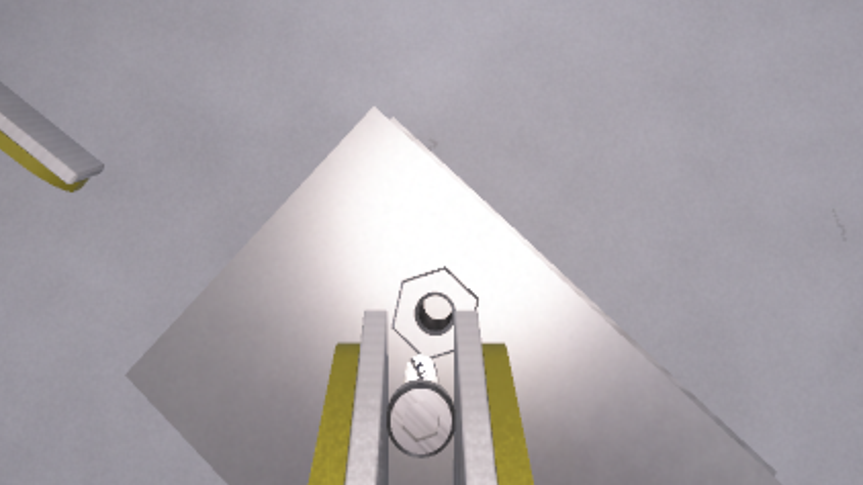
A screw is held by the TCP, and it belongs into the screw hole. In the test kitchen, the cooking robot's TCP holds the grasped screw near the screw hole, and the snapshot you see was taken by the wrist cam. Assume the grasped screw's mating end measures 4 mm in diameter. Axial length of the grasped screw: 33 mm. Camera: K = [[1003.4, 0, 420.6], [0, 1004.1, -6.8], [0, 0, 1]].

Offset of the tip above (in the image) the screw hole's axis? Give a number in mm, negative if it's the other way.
-5.7

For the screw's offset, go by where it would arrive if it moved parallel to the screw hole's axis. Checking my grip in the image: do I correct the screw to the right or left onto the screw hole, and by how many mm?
Right, 1.4 mm

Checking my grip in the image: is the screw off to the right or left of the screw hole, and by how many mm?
Left, 1.4 mm

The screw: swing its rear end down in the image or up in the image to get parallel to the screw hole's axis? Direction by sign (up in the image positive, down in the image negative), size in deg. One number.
0

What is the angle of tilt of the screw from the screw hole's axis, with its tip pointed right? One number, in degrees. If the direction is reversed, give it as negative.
-2

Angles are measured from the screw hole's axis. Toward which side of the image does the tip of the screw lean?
Left
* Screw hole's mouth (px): (435, 313)
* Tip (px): (421, 372)
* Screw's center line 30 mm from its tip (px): (421, 415)
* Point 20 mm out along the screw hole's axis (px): (431, 326)
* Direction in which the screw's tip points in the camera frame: [0.00, 0.23, 0.97]
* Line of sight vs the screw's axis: 7 deg

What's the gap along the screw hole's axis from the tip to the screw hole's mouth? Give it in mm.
Can't tell exactly when looking along the axis: roughly 9 to 25 mm. A side view would settle it.
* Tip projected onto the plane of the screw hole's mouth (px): (425, 358)
